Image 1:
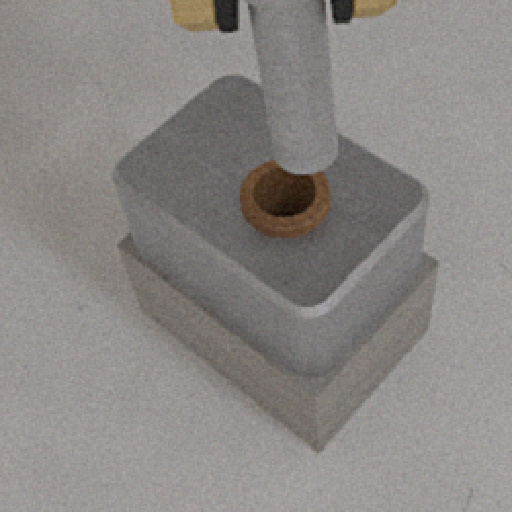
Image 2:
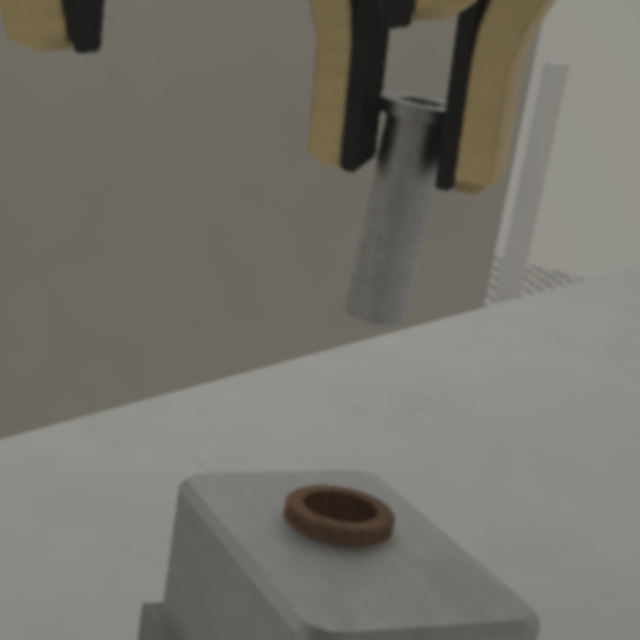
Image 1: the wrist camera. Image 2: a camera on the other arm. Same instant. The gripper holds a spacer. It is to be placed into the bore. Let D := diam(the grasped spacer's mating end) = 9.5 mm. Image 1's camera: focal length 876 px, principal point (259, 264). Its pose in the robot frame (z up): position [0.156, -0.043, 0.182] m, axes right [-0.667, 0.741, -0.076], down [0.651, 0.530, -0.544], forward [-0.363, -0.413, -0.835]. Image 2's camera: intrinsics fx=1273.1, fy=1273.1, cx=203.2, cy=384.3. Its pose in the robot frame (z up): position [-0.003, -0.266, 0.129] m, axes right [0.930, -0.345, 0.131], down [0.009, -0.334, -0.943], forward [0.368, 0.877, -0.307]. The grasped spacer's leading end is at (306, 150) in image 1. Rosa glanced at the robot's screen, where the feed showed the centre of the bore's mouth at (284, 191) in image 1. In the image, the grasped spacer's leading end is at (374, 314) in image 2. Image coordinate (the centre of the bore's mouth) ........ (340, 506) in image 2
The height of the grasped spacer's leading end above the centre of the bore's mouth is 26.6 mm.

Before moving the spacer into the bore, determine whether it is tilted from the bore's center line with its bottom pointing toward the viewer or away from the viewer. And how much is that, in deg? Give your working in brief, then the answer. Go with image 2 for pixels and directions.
If it were straight, the spacer would be seen about 76° from end-on
It's seen about 73° from end-on
Its top leans 76 - 73 = 3° toward the viewer, so its bottom points away from the viewer
Answer: Away, 3°
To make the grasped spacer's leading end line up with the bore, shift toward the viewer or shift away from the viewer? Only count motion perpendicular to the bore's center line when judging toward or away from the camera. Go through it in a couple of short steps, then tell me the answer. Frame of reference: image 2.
Image 2: bottom at (374, 314), bore at (340, 506)
Image 1: bottom at (306, 150), bore at (284, 191)
Let g be the gap along the axis, d the offset away from image 2's camera, and s the offset to the right in image 2
s ≈ -0.1 mm
In image 2 it looks 29.9 mm out along the axis: 0.93 g + 0.38 d = 29.9
In image 1 it looks 5.8 mm out along the axis: 0.61 g - 0.76 d - 0.2 s = 5.8
Solving: g = 26.6 mm, d = 13.7 mm
Answer: Toward
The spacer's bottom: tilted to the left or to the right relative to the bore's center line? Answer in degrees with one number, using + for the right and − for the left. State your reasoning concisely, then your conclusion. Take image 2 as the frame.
Bottom at (374, 314)
30 mm back along its center line: (418, 121)
If it were straight, that would be at (409, 118)
The difference has a component of 8.9 px to the right
At about 6.91 px/mm, that's 8.9 / 6.91 = 1.3 mm
Its top leans asin(1.3 / 30) = 2° that way, so its bottom points to the left
Answer: -2
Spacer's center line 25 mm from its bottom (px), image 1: (287, 12)
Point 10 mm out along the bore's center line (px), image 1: (281, 156)
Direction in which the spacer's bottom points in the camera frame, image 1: [0.13, 0.57, 0.81]
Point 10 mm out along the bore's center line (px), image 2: (351, 444)
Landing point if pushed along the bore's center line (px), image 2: (345, 473)
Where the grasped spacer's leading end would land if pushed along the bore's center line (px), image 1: (311, 251)
